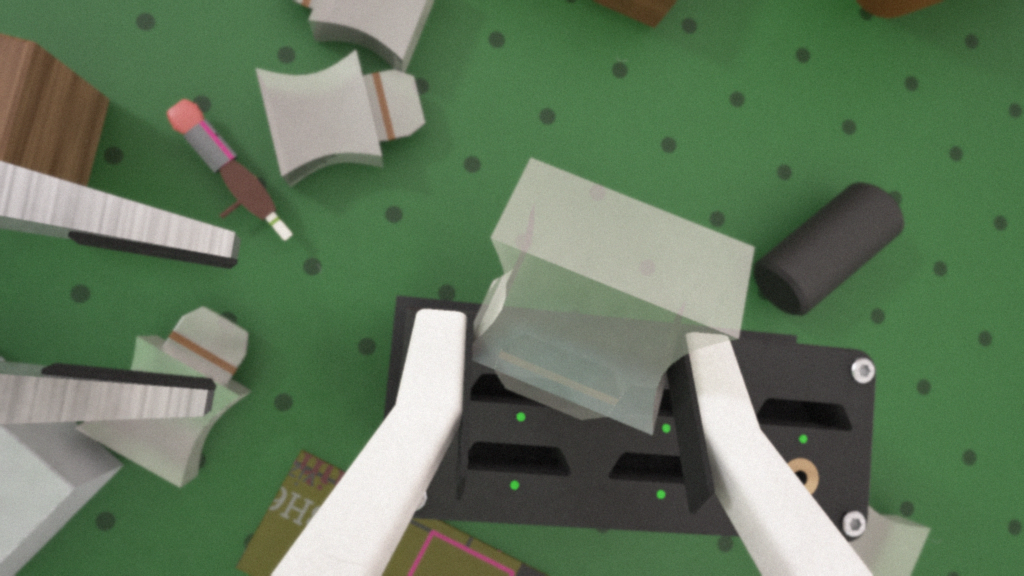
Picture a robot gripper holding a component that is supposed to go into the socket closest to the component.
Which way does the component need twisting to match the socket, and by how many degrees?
Counterclockwise, 20°

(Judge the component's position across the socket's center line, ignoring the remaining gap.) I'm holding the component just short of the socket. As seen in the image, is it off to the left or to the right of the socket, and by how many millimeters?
To the right, 4 mm

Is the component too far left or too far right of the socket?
right

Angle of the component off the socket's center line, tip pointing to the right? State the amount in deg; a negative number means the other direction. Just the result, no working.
-4

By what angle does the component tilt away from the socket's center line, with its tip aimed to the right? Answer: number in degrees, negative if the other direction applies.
-4

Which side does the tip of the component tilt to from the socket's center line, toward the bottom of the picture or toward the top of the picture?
down

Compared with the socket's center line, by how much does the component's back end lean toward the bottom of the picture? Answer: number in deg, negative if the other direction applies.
-31
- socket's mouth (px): [523, 390]
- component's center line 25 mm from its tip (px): [576, 341]
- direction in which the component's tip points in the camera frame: [-0.19, 0.56, 0.80]

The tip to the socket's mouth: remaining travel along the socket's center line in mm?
Can't tell exactly from nearly end-on: probably 4 to 22 mm. A side view would help.
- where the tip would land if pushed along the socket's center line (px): [538, 392]
